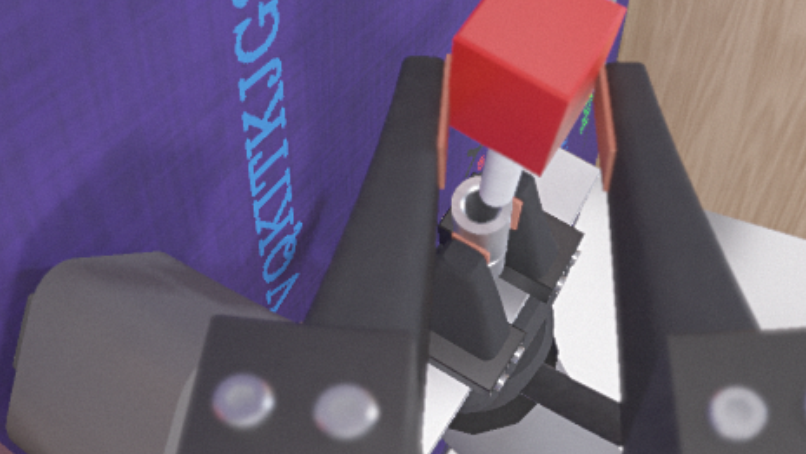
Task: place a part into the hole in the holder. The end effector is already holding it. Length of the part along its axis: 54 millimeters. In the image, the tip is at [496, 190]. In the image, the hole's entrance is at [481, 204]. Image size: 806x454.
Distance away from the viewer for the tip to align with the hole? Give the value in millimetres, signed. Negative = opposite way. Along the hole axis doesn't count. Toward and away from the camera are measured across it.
-1.9
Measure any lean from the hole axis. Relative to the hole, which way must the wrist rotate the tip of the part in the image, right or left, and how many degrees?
Right, 4 degrees
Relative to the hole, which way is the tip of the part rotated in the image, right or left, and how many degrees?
Left, 4 degrees
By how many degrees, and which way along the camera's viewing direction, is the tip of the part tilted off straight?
4° toward the camera
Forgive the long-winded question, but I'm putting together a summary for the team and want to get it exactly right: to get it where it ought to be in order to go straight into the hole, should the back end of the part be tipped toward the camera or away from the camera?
Toward
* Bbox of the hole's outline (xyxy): [463, 187, 499, 222]
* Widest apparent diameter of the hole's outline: 36 px
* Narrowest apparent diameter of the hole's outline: 34 px
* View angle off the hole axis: 17°
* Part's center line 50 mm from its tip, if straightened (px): [506, 62]
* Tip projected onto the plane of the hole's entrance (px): [496, 195]
